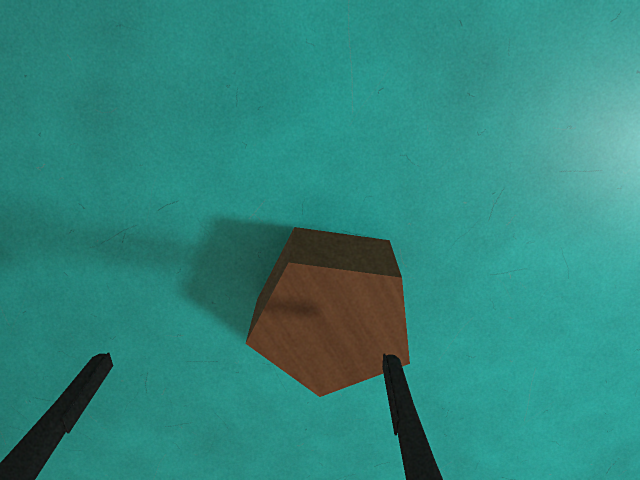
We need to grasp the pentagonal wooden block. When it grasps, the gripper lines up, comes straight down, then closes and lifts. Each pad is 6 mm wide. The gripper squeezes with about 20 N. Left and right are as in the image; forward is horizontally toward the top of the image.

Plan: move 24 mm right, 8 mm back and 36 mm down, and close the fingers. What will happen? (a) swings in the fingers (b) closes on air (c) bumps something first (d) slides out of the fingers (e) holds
e

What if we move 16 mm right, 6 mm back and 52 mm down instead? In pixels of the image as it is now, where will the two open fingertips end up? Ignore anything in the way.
(205, 288) and (401, 288)

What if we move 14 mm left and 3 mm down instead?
(72, 352) and (338, 353)

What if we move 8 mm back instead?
(116, 376) and (381, 377)

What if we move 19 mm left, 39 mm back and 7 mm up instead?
(73, 457) and (323, 459)
